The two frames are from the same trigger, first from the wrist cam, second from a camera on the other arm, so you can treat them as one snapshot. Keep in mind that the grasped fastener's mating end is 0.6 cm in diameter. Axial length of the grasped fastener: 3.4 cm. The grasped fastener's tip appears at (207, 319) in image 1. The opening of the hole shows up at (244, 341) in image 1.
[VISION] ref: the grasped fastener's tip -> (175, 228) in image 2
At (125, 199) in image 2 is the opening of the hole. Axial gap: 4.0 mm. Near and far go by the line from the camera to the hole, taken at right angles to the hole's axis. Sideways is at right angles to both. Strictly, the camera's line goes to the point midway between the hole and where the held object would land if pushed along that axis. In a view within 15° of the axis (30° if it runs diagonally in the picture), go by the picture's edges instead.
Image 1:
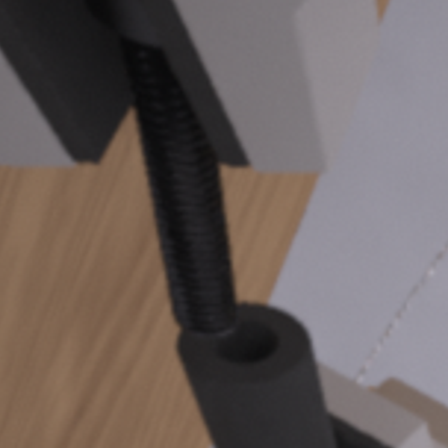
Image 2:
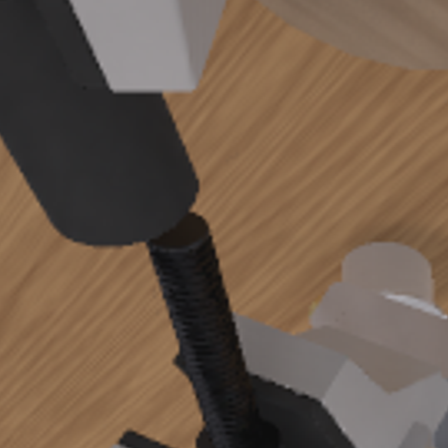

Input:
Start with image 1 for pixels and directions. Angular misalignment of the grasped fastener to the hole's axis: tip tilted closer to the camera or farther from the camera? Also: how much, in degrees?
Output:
closer, 1°
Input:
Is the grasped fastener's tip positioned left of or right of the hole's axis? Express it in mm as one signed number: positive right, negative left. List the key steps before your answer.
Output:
Tip at (207, 319), hole at (244, 341)
Gap along the axis ≈ 4.0 mm
Pushed straight in, it lands at (217, 350)
Its miss has a component of 29.1 px left
Scale that way ≈ 10.61 px/mm
Offset = 29.1 / 10.61 = 2.7 mm
Answer: -2.7
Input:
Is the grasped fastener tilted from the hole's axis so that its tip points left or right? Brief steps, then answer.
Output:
Tip at (207, 319)
20 mm back along its center line: (175, 123)
If it were straight, that would be at (141, 126)
The difference has a component of 34.6 px right
At about 13.68 px/mm, that's 34.6 / 13.68 = 2.5 mm
Its tail end leans asin(2.5 / 20) = 7° that way, so its tip points left
Answer: left
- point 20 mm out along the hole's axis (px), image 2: (206, 360)
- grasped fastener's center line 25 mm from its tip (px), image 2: (232, 419)
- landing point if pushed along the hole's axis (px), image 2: (158, 191)
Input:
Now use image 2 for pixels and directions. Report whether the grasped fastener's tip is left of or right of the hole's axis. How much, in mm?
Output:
right, 2.8 mm
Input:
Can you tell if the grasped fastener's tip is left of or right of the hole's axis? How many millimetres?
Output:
right, 2.8 mm
